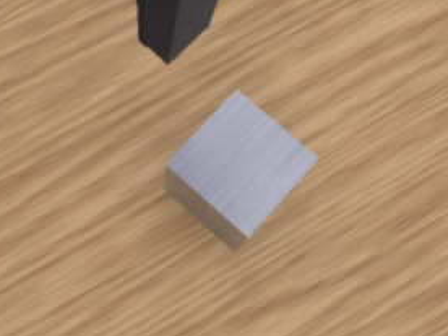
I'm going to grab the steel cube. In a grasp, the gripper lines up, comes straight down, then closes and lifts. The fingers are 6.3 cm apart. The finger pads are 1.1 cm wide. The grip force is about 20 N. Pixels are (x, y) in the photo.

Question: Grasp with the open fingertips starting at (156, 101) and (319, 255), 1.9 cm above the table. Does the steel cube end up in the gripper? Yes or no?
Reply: Yes
